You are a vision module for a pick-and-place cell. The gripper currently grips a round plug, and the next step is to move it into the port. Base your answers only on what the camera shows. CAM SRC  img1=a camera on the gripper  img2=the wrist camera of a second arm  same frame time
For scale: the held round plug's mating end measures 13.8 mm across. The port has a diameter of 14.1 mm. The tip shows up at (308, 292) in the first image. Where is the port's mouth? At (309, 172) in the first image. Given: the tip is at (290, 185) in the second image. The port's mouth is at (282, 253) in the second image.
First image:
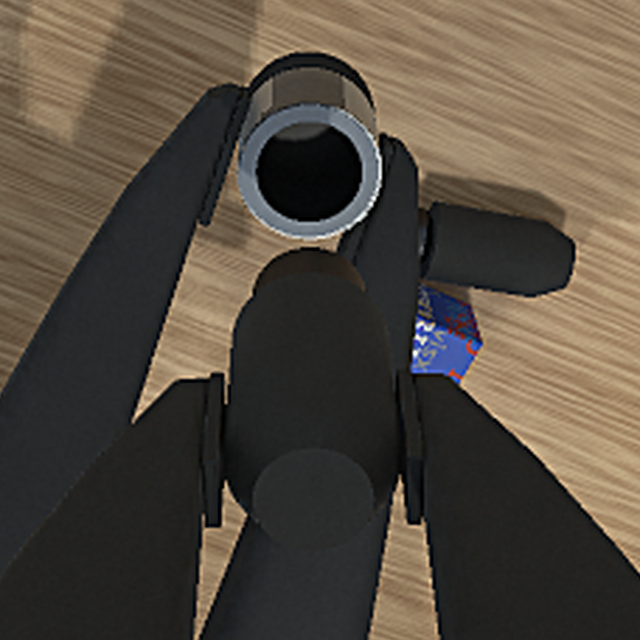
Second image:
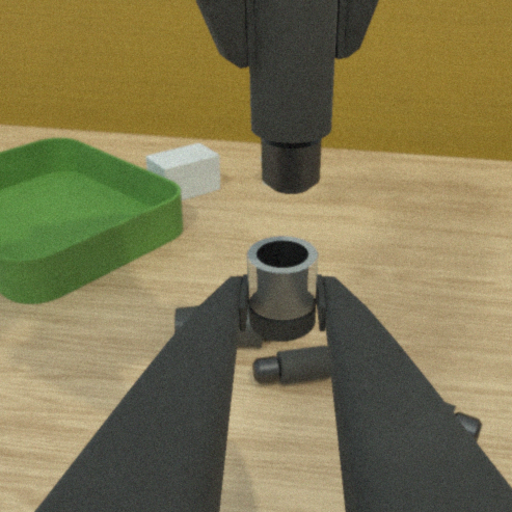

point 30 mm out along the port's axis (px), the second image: (282, 147)
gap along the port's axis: 23.1 mm
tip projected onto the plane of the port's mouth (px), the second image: (290, 266)
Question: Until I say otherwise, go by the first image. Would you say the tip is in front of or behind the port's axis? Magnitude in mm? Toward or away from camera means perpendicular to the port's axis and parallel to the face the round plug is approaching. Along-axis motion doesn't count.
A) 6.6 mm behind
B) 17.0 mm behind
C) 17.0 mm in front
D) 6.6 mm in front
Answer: A
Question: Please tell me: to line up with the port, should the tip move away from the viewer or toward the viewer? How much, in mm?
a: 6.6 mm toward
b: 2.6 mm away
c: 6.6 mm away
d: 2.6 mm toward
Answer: a
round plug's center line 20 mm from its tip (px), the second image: (291, 101)
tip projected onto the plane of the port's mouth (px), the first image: (307, 219)
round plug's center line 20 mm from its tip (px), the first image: (310, 369)
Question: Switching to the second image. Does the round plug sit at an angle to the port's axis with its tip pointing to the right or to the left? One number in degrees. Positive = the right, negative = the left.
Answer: 0.0
